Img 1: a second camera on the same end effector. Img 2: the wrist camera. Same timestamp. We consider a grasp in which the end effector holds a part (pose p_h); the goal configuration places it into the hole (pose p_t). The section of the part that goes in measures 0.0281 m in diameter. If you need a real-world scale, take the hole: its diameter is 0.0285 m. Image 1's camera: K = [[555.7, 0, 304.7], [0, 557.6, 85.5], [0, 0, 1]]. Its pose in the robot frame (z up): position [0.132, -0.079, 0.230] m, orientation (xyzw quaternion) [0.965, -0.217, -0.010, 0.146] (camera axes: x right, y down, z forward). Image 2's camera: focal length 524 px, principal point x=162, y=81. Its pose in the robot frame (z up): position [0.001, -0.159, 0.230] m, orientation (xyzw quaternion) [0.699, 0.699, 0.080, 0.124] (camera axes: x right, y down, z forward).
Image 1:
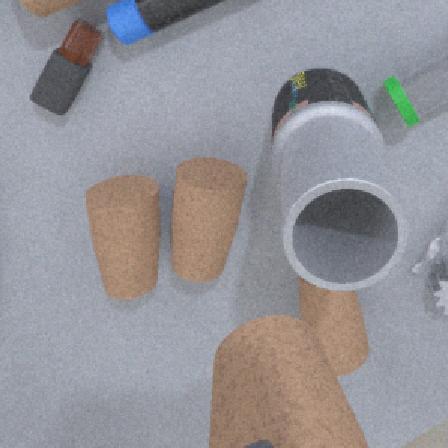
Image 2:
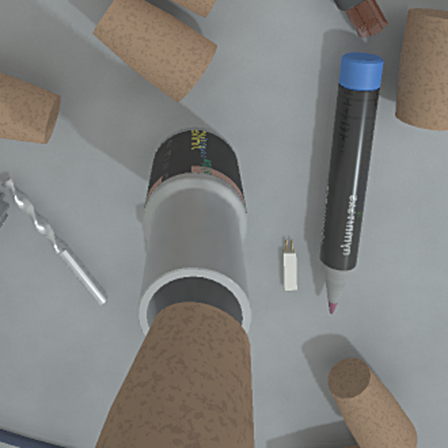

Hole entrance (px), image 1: x=345, y=237
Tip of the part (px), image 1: x=267, y=356
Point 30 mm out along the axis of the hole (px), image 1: x=361, y=314
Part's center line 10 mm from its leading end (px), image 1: x=275, y=398
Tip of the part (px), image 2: x=200, y=340
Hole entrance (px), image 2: x=194, y=317
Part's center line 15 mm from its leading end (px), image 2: x=186, y=402
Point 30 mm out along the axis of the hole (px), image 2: x=193, y=406
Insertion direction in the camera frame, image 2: [0.06, -0.29, 0.96]
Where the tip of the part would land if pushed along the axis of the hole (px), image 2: x=199, y=254
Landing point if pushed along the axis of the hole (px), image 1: x=269, y=265

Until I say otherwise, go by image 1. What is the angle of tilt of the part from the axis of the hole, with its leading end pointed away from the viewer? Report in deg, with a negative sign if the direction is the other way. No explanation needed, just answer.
-7.4

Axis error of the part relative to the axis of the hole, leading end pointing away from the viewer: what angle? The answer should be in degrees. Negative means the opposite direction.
-7.4

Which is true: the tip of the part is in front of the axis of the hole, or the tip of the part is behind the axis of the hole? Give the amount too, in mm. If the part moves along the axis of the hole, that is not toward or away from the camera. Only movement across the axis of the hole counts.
Behind, 6.5 mm

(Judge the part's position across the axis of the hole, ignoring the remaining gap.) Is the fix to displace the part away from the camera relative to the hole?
No

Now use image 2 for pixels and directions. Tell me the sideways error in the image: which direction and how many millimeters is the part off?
Right, 1.4 mm
